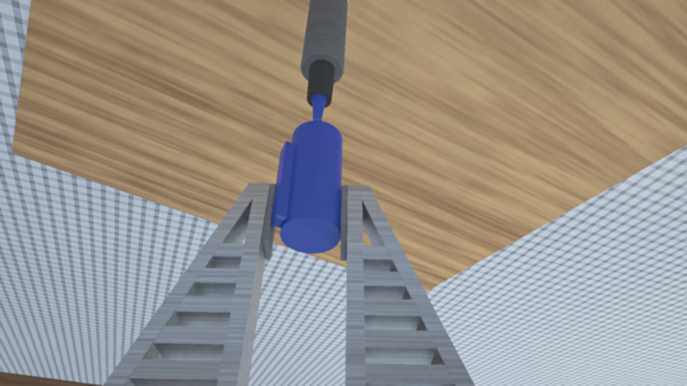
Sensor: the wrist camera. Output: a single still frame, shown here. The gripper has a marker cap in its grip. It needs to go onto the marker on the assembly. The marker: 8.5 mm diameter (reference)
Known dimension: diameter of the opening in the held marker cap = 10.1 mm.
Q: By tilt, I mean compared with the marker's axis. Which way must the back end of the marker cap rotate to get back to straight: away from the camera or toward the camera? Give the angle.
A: Away from the camera, 4°
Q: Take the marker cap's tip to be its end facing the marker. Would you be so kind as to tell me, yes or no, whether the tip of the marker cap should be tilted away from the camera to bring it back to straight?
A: No
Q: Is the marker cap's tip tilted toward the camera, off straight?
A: No.
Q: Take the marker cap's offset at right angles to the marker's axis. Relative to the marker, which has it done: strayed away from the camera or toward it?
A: toward
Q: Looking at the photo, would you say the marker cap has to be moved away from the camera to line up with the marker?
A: Yes
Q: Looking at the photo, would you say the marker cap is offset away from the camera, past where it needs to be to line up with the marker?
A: No
